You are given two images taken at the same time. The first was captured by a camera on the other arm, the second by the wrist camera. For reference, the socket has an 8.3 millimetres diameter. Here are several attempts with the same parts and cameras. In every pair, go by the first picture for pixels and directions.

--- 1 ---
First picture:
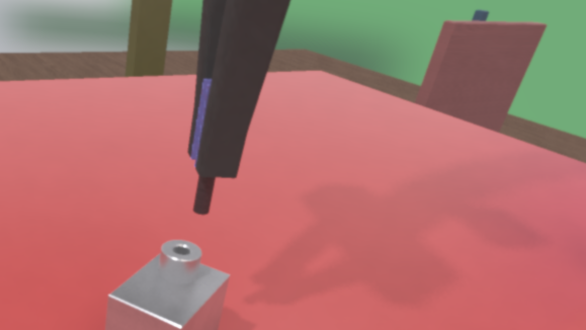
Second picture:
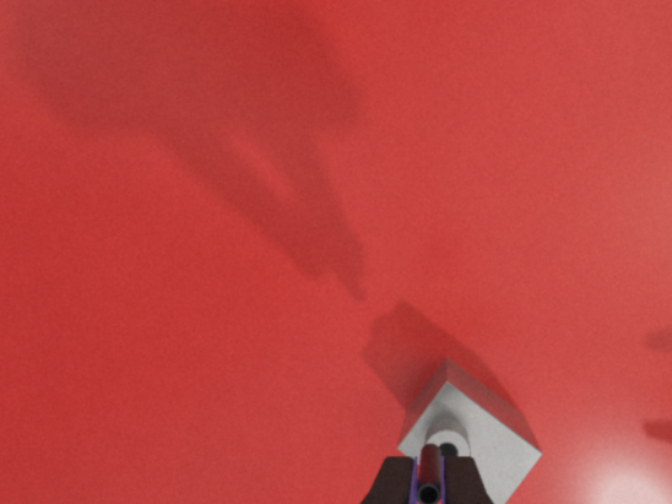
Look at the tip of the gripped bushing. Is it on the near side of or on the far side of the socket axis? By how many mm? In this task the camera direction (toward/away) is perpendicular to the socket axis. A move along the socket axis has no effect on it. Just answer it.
7.8 mm to the far side
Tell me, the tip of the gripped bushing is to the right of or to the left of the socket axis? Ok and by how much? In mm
5.6 mm right
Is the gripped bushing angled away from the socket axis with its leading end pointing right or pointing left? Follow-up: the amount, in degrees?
0°
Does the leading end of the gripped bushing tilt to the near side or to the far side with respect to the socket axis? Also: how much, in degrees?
1° to the far side
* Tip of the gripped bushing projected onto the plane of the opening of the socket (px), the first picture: (195, 243)

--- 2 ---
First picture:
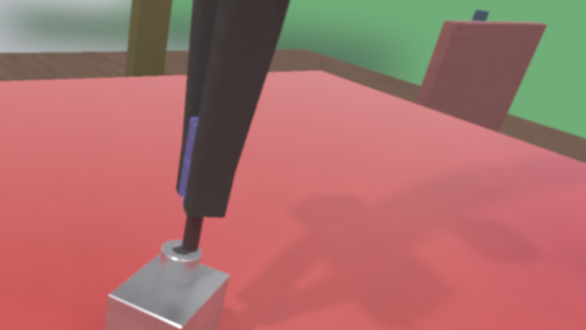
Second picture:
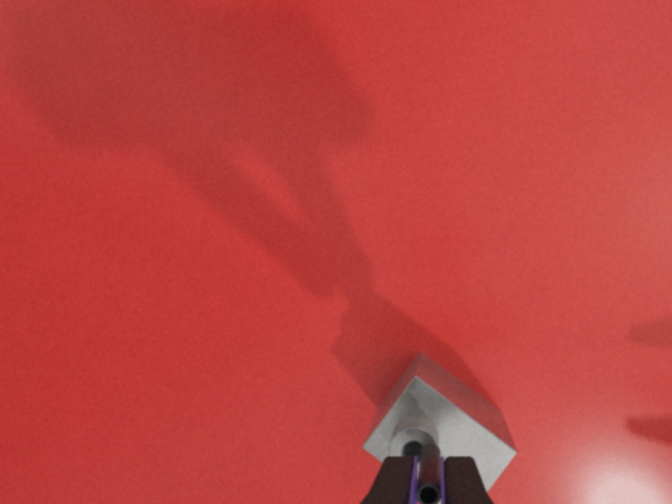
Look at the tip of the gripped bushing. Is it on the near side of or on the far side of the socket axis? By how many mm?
5.8 mm to the near side
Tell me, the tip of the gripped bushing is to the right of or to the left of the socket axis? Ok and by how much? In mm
3.4 mm right
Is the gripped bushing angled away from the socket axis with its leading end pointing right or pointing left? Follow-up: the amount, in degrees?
0°
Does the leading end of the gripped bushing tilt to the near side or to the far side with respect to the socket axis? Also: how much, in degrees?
0°
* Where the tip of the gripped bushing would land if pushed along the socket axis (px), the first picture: (188, 257)
